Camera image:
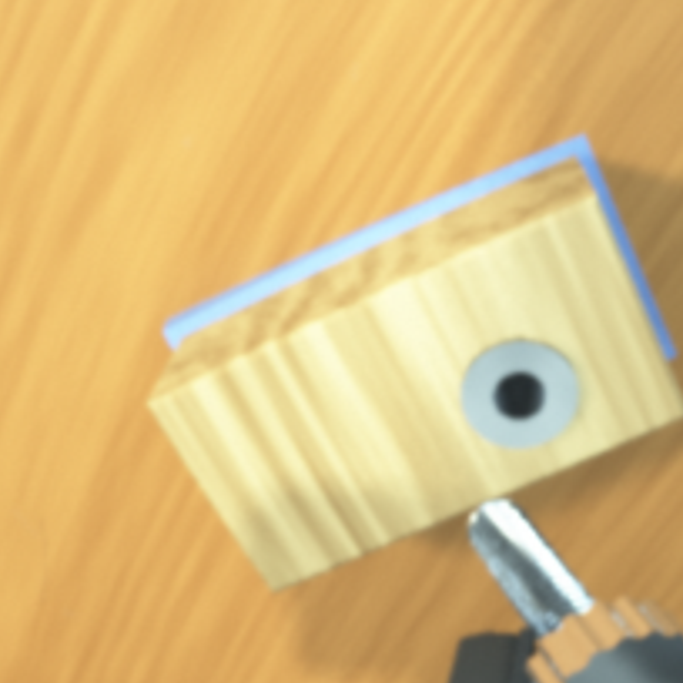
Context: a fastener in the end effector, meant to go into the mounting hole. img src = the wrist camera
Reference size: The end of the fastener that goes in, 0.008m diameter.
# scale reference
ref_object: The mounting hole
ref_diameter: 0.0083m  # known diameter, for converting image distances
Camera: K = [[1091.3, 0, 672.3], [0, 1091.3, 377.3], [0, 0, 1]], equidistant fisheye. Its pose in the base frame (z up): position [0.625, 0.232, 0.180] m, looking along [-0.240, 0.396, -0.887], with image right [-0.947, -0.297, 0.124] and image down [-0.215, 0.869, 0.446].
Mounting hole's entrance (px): (519, 396)
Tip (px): (495, 524)
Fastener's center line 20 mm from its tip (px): (556, 607)
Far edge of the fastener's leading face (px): (499, 548)
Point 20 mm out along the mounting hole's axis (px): (530, 459)
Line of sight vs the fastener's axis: 36°
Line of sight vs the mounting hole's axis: 26°
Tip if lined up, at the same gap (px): (537, 499)
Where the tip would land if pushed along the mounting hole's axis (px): (484, 418)

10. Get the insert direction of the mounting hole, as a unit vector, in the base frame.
[0.06, 0.05, -1.00]

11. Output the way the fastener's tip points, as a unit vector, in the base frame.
[0.34, 0.14, -0.93]

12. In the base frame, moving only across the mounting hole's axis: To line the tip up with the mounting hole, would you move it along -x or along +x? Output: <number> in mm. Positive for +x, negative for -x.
-4.4

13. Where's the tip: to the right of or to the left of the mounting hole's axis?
Left

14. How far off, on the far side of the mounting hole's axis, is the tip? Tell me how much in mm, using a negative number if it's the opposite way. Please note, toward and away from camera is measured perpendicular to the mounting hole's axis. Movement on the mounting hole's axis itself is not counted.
+2.9

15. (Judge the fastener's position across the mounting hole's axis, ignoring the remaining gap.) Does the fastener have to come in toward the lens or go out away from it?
in

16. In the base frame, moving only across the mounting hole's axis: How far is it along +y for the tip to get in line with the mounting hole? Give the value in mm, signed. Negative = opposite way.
-4.7
